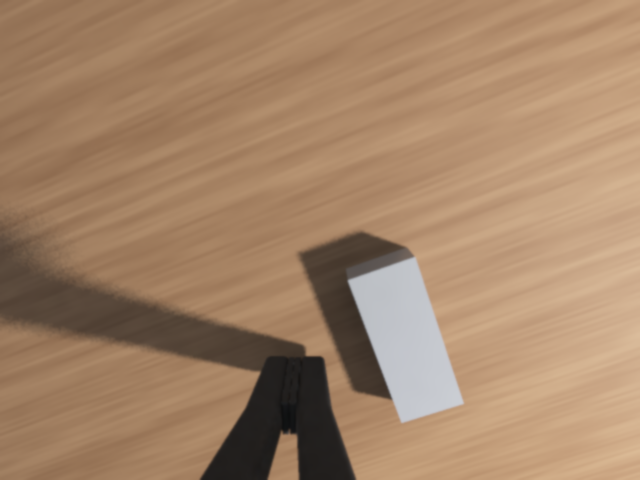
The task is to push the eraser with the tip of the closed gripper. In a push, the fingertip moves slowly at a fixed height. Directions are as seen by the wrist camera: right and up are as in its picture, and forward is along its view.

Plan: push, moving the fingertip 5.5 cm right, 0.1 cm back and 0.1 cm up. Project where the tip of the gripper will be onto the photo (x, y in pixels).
(467, 368)

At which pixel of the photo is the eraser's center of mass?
(404, 335)

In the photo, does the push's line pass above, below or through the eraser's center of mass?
Below it

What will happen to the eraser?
It slides, and turns counterclockwise by about 50° (seen from above).

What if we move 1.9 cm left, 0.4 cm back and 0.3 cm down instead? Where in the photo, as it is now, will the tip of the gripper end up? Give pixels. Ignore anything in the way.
(233, 383)

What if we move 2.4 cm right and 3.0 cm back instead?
(384, 410)

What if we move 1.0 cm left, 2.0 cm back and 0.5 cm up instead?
(254, 374)
